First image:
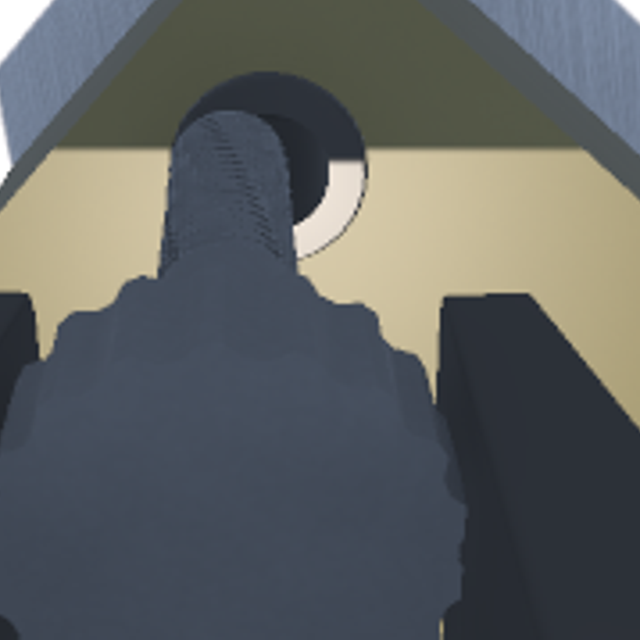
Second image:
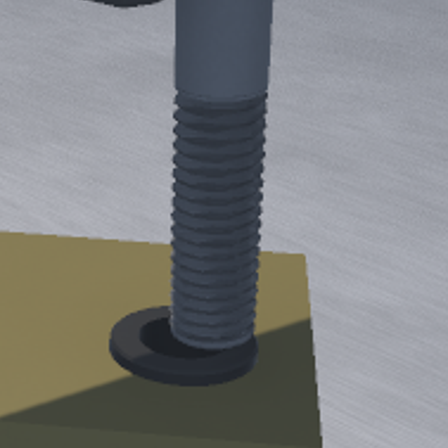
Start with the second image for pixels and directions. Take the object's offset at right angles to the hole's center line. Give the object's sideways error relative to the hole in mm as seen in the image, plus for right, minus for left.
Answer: +3.7 mm
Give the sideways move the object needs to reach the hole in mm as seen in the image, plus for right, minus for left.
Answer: -3.7 mm
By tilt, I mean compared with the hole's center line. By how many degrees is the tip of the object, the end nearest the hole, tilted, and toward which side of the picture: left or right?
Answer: 3° to the right
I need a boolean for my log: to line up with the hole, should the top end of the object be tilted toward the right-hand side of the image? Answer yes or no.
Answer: yes
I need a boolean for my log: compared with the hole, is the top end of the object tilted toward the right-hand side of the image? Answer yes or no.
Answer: no
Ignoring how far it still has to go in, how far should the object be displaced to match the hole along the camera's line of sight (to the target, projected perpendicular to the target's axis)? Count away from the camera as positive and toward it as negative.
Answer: -1.7 mm
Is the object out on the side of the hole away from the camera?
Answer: Yes
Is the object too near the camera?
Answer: No
